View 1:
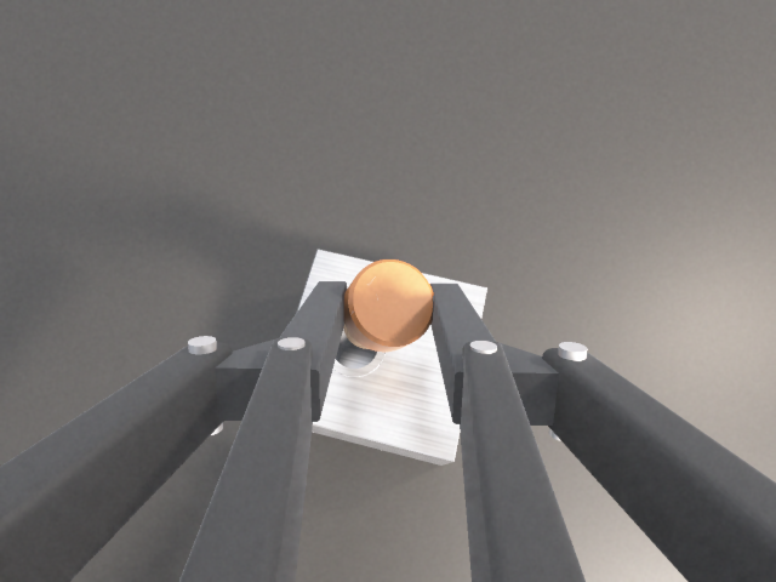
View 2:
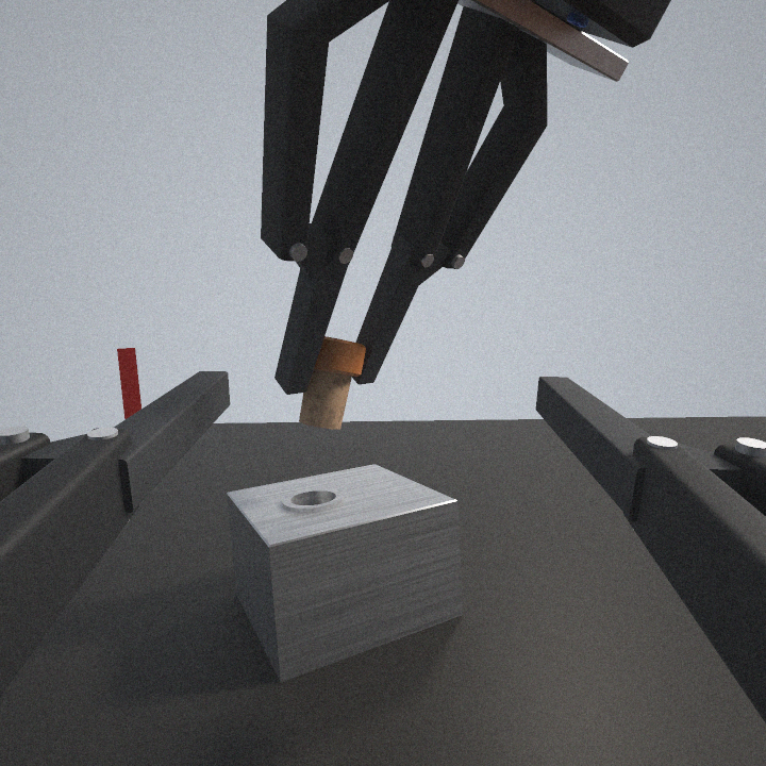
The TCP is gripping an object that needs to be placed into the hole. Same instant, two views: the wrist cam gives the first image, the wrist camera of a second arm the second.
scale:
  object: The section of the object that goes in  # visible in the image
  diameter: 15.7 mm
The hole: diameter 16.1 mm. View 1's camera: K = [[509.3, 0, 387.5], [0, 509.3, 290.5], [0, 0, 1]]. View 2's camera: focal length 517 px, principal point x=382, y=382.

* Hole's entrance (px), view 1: x=354, y=345
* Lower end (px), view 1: x=367, y=324
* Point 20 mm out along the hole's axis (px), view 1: x=351, y=329
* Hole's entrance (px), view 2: x=313, y=497
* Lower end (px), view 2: x=319, y=424
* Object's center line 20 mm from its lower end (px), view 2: x=330, y=369
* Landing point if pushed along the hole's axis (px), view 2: x=325, y=494
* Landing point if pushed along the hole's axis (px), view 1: x=369, y=345
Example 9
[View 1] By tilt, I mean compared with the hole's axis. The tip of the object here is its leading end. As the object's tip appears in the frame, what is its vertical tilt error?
Tip tilted up
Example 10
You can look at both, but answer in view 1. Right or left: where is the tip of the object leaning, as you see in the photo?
left
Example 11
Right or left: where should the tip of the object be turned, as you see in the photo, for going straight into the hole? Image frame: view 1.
right
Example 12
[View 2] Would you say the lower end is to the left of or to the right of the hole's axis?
Right
